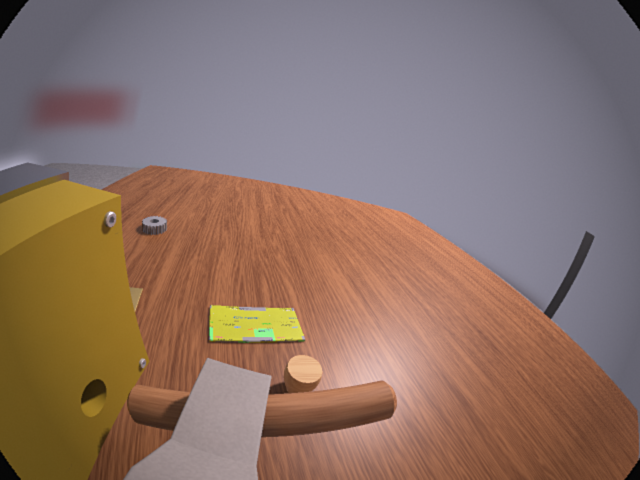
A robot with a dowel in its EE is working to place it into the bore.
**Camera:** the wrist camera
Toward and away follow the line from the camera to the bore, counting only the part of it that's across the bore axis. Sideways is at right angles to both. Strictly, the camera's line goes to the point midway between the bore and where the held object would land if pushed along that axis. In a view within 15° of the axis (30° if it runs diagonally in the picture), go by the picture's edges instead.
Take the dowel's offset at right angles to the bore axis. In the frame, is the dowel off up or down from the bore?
up

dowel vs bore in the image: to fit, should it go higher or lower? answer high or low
low

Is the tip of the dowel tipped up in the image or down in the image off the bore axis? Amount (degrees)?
13.5° down

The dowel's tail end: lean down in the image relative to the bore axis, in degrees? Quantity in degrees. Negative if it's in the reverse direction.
-13.5

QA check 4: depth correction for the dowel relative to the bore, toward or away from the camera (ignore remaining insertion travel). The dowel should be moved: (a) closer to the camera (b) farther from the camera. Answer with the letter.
a

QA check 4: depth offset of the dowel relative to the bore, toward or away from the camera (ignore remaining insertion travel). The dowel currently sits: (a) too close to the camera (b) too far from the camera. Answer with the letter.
b
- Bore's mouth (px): (94, 398)
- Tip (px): (134, 403)
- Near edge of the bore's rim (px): (83, 391)
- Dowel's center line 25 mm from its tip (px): (205, 414)
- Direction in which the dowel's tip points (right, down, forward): [-0.98, 0.01, -0.20]
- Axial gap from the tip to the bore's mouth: 14 mm
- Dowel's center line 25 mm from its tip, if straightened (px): (205, 433)
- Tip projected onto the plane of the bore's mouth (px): (102, 384)
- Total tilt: 16.3°
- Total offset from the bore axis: 6 mm
